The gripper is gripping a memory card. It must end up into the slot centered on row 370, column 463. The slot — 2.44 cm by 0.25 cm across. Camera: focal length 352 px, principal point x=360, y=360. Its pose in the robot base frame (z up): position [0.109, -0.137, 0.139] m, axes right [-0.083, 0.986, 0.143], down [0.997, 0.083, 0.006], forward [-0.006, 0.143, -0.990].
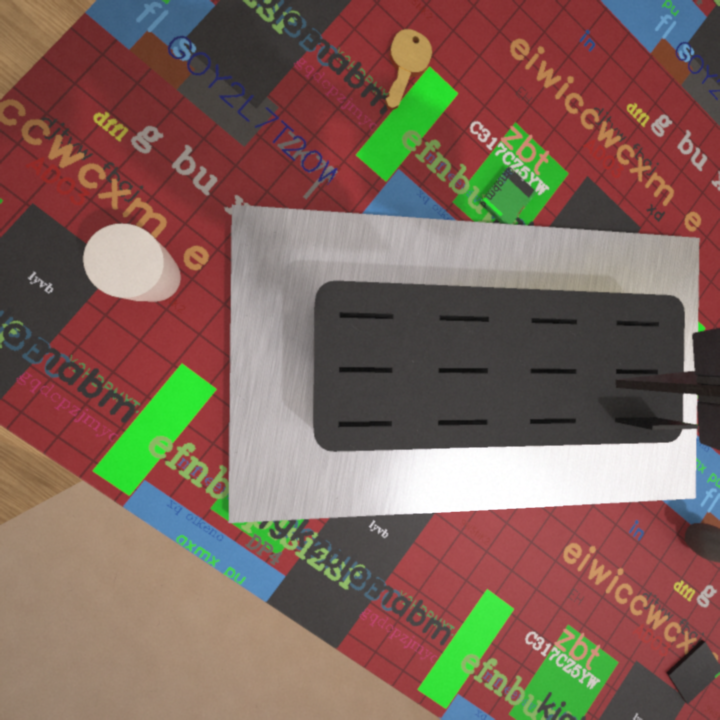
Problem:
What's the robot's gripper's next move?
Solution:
Swing the memory card's rear end 2.4° closer to the camera, pivoting on its leading end. Roll it 5.7° clockwise, as seen from its rear end. Shift the memory card 1.6 mm down in the image and 17.0 mm closer to the camera. Then slide it straight in.
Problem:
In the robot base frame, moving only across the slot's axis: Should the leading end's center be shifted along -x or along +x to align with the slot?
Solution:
+x
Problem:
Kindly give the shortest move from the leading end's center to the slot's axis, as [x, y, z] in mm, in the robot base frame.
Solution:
[1.8, -17.0, 0.0]
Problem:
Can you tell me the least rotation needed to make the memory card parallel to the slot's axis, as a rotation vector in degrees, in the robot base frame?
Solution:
[2, 1, 0]
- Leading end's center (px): x=654, y=379
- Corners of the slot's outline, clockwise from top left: x=438, y=367, x=488, y=368, x=488, y=373, x=438, y=373
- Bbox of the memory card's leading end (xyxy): [614, 370, 691, 387]
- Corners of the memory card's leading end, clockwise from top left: x=614, y=379, x=691, y=370, x=691, y=378, x=615, y=387
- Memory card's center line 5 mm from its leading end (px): x=674, y=380
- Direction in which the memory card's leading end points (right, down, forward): [-0.18, 0.00, 0.98]
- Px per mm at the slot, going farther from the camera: 2.0
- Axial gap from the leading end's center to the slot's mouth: 76.1 mm
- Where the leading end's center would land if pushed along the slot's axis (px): x=497, y=369
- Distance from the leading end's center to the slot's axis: 17.1 mm
